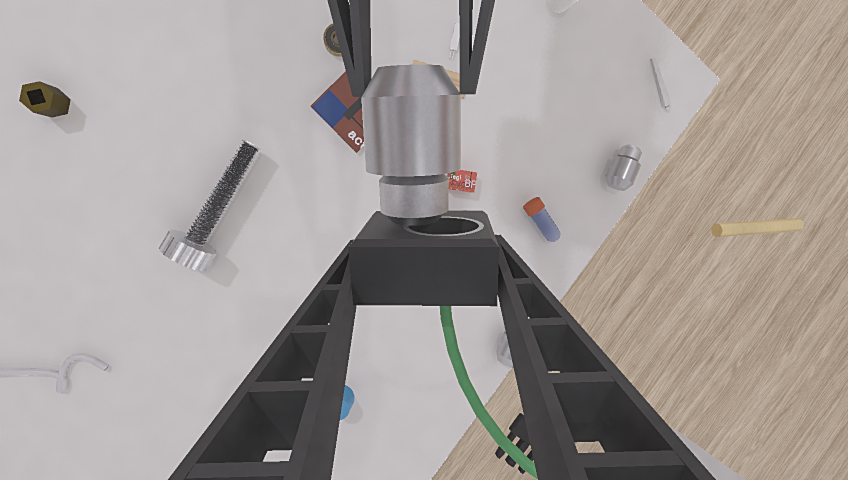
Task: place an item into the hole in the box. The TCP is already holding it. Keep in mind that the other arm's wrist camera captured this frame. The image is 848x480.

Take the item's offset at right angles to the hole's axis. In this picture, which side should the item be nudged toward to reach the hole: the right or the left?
It should be nudged toward the right.

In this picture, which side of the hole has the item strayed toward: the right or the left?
It has strayed toward the left.

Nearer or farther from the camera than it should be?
farther

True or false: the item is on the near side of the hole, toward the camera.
False

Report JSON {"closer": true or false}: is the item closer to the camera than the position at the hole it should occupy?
{"closer": false}
